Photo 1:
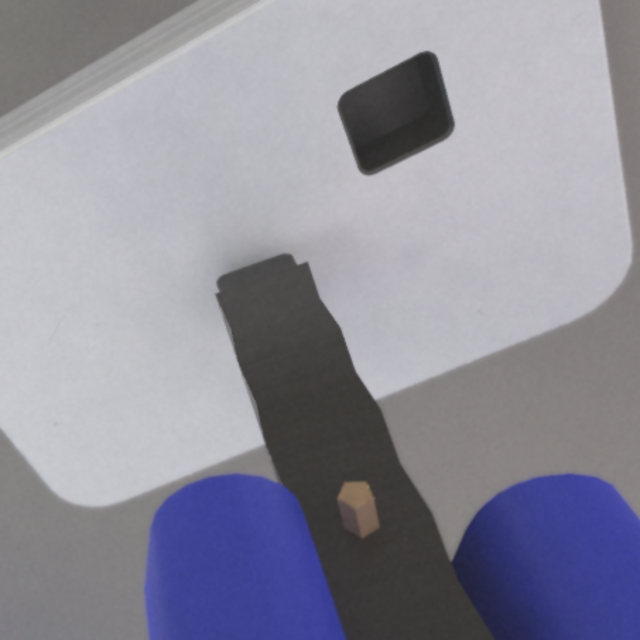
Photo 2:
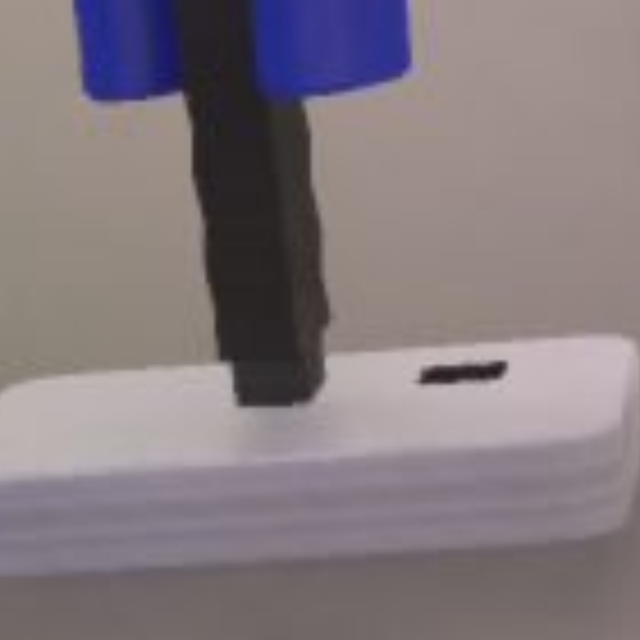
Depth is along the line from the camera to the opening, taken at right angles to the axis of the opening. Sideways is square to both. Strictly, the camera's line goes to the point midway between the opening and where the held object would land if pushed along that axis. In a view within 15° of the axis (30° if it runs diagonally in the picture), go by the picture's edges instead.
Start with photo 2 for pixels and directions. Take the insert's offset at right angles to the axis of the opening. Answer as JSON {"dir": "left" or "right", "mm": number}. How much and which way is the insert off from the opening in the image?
{"dir": "left", "mm": 20.6}

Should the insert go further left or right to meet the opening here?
right

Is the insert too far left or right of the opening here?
left

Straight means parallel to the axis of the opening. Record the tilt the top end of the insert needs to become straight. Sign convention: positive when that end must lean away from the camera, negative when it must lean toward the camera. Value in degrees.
6.1°

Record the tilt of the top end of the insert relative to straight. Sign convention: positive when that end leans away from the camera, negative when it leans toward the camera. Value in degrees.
-6.1°

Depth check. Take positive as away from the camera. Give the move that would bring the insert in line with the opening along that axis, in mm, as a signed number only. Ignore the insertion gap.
+8.6
